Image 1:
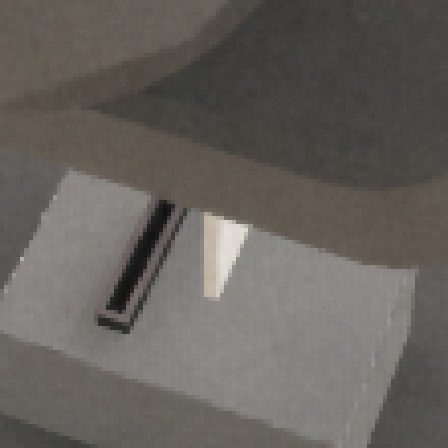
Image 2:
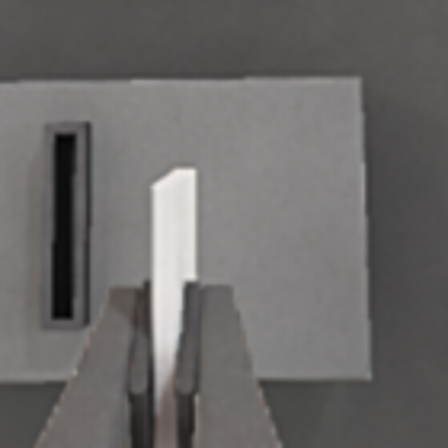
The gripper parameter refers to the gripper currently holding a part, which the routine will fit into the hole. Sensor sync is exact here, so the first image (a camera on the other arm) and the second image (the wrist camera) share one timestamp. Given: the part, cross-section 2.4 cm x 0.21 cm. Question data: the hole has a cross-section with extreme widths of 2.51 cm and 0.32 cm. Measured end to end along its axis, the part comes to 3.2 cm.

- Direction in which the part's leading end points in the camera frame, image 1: [0.06, 0.62, 0.78]
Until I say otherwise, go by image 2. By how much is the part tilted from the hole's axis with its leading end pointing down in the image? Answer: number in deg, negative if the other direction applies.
-1
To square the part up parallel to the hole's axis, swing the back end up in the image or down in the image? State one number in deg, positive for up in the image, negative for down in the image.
1
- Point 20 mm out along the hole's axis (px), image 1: (138, 179)
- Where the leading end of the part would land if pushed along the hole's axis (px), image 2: (197, 255)
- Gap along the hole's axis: 18 mm
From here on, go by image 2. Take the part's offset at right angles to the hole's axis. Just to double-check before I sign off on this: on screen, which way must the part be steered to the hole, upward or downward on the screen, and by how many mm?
Upward, 4 mm
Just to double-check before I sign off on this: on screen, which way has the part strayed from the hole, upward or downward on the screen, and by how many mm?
Downward, 4 mm
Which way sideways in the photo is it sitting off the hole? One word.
right
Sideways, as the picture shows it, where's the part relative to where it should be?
Too far right
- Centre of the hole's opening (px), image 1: (142, 252)
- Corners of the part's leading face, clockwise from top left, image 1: (257, 178), (270, 182), (217, 301), (204, 297)
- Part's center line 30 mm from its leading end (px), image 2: (166, 325)
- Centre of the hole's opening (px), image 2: (63, 224)
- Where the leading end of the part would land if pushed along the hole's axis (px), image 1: (237, 305)
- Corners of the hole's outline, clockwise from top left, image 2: (53, 132), (76, 132), (74, 319), (50, 319)
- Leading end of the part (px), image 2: (187, 272)
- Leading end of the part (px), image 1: (237, 238)
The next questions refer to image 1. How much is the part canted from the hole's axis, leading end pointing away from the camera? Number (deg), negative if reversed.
2
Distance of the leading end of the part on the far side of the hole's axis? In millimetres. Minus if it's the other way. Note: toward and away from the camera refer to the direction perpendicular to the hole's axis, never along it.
-11
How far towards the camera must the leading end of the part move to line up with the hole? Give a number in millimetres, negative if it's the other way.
-11
